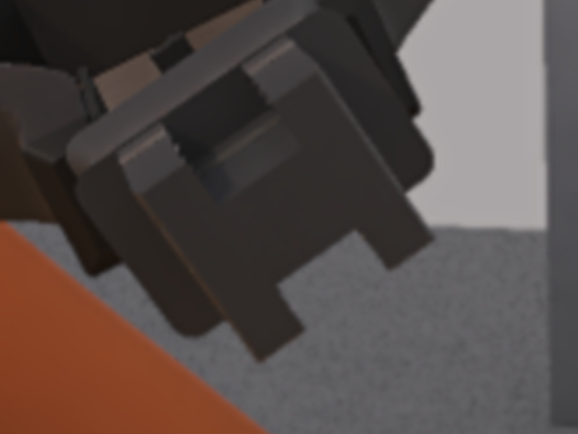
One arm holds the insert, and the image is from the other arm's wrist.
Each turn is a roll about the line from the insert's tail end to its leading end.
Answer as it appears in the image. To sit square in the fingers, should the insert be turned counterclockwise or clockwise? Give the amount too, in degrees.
8 degrees clockwise
